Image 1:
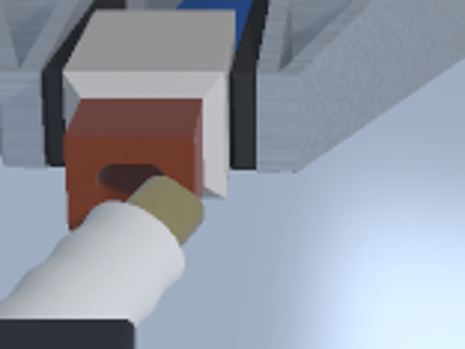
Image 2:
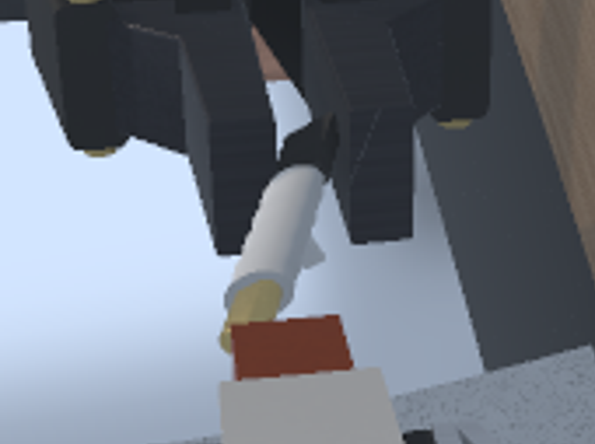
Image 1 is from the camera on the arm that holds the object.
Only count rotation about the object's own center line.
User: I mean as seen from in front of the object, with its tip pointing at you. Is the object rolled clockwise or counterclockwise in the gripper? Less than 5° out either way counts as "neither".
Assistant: counterclockwise
